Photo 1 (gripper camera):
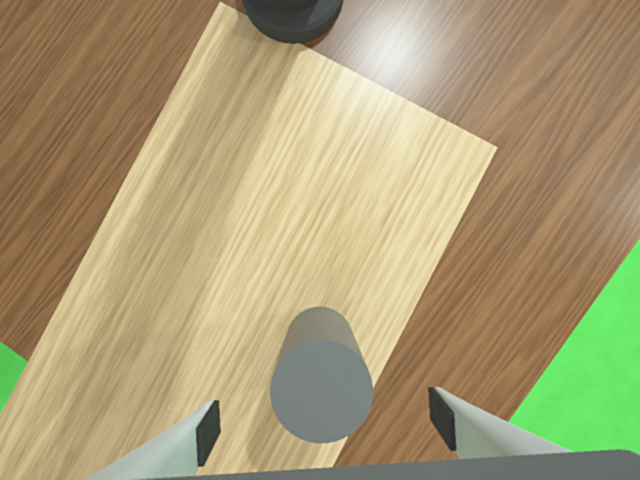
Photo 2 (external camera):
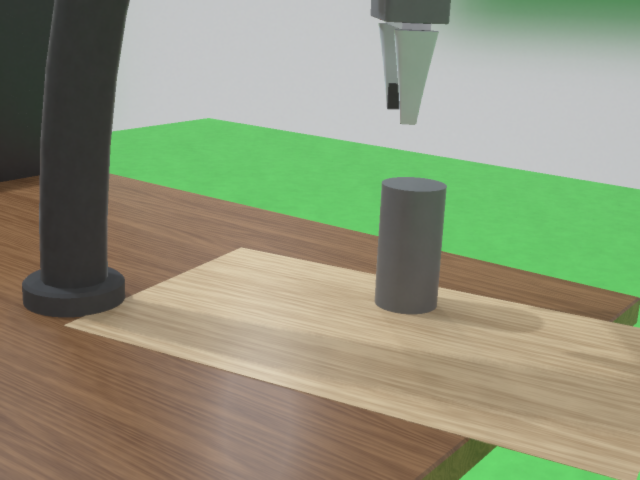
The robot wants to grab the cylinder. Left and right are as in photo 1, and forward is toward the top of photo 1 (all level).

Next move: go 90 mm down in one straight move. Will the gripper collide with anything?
No.
